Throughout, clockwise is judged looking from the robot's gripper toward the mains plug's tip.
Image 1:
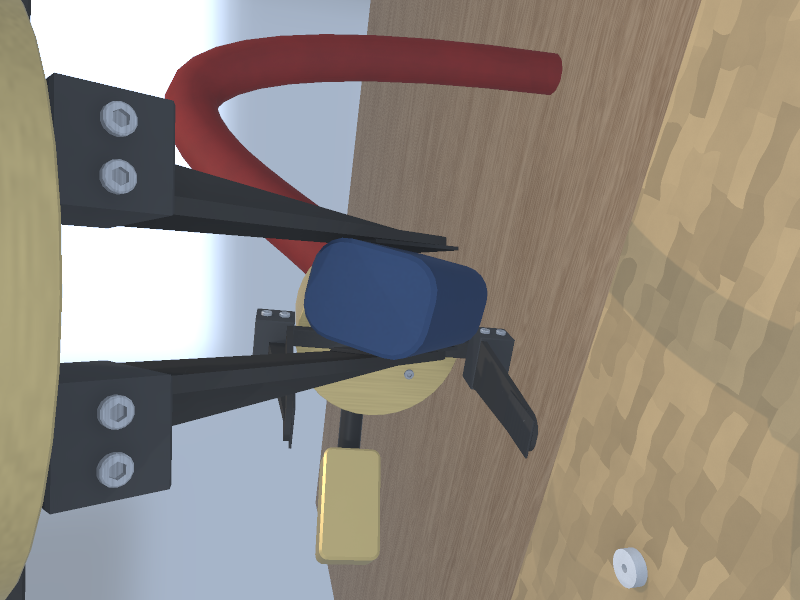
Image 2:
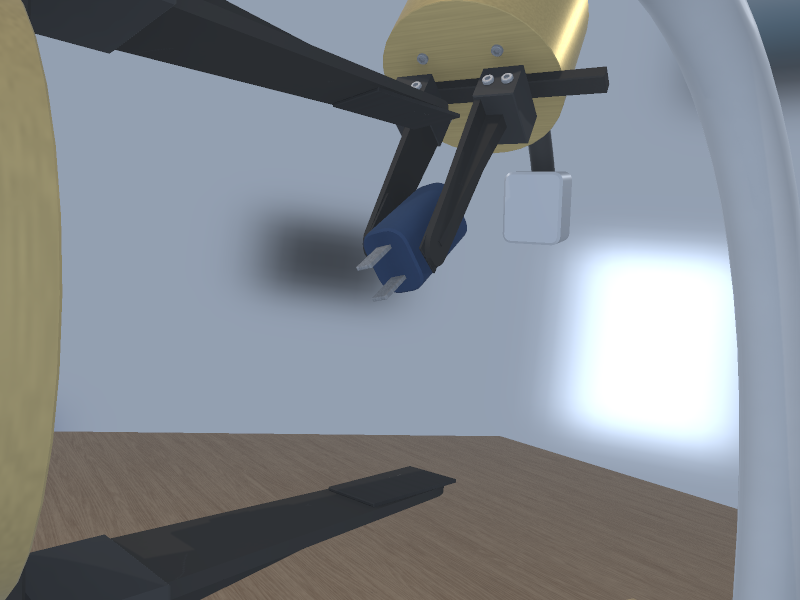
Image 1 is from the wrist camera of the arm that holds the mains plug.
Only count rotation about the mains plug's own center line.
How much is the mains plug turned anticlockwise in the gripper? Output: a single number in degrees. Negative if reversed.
-15
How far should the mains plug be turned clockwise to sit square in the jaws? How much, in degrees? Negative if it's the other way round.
-15
